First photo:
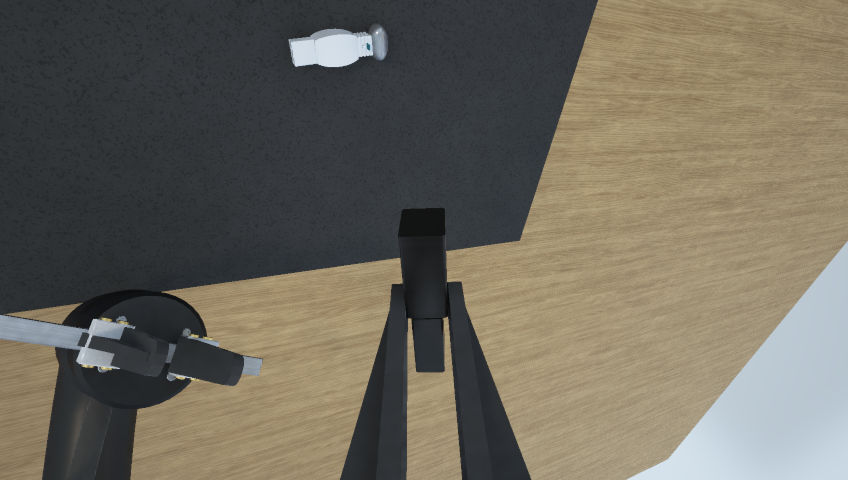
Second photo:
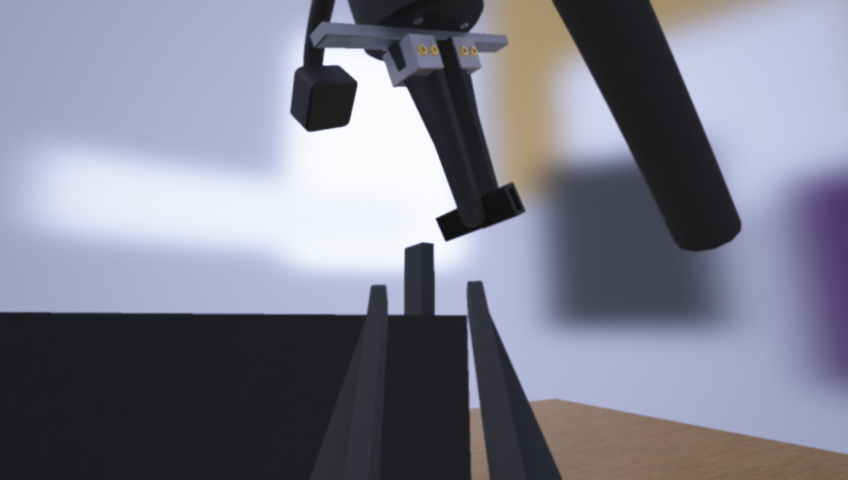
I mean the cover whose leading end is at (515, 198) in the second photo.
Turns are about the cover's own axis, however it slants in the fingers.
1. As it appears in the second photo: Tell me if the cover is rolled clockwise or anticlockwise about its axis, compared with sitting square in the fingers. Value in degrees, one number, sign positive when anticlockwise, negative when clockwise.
+3
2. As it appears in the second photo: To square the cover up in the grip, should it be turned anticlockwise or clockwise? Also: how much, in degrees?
3° clockwise
